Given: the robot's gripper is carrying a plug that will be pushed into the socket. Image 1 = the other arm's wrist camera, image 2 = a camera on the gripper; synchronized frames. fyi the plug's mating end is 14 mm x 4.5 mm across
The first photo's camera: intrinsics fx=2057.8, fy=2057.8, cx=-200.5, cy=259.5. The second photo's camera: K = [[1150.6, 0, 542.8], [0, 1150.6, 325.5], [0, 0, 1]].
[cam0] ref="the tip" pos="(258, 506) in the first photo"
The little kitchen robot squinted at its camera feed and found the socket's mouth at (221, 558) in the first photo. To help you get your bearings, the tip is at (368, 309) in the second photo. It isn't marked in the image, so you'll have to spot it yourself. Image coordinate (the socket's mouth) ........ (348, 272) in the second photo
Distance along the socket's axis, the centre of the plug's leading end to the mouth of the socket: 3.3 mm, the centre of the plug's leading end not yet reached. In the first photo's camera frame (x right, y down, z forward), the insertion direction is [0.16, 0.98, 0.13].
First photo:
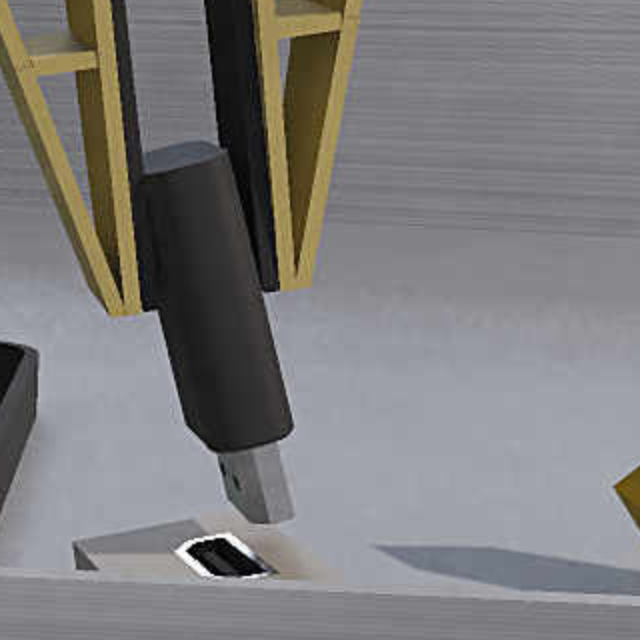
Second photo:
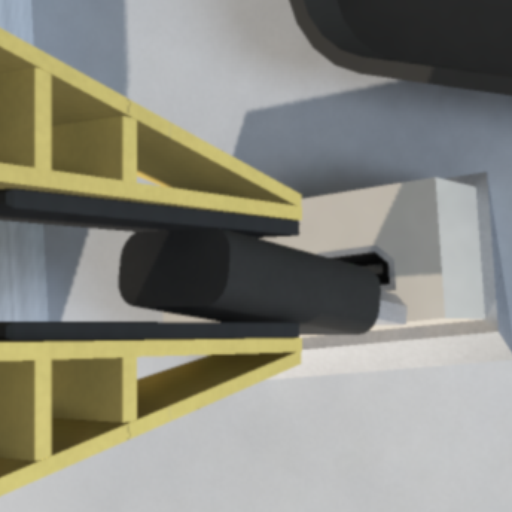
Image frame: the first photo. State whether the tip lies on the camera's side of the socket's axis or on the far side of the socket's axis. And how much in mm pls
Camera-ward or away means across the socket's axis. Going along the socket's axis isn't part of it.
Far side, 6.9 mm

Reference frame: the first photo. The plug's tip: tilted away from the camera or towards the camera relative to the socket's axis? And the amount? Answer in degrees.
Away, 2 degrees

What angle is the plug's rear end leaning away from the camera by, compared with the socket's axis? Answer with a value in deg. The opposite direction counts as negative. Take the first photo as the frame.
-2

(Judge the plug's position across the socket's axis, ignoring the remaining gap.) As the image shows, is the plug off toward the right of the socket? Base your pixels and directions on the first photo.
Yes

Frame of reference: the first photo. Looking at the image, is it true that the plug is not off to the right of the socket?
No

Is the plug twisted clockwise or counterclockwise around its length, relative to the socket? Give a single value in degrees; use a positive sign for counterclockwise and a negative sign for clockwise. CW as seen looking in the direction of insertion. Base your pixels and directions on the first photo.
-5

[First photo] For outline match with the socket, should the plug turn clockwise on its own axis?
No
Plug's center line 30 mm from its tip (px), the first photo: (194, 245)
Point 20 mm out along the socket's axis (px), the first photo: (196, 377)
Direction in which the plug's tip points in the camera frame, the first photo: [0.26, 0.95, 0.15]
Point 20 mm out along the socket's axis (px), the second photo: (263, 264)
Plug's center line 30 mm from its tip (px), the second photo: (230, 279)
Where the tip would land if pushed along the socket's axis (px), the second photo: (380, 310)
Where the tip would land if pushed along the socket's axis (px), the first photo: (262, 535)

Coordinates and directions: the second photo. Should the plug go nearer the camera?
No

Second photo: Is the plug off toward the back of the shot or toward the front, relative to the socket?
Toward the front
